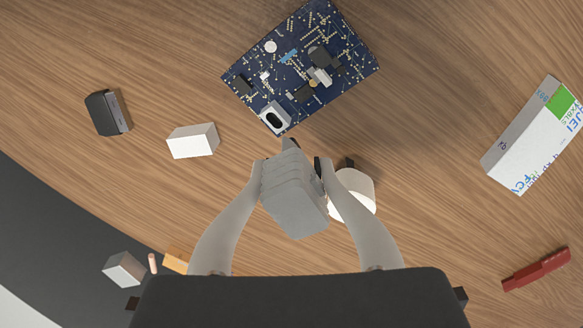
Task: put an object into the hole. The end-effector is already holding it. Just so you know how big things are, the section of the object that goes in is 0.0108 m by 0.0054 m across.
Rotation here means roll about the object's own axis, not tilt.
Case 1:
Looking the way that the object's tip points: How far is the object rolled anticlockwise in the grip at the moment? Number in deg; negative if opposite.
28.0
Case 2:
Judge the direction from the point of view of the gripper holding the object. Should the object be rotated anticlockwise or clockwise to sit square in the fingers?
clockwise
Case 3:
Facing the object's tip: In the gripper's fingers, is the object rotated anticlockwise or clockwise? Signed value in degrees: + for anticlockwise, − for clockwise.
-28.0
